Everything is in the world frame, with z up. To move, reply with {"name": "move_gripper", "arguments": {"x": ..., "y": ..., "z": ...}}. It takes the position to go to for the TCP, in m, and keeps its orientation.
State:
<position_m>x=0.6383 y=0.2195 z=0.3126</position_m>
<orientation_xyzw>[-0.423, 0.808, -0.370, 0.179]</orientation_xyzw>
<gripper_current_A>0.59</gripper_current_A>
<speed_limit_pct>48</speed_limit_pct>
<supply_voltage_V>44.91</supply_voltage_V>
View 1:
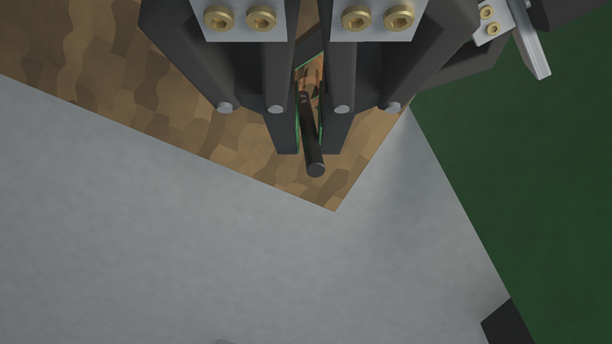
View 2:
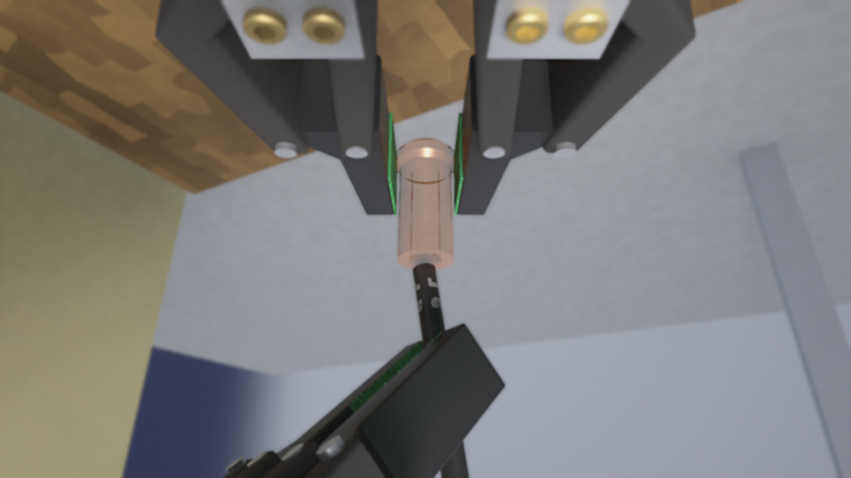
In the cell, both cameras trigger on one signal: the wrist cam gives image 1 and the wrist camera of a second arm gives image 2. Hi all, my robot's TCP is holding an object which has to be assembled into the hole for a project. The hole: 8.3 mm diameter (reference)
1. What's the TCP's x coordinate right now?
0.6383 m
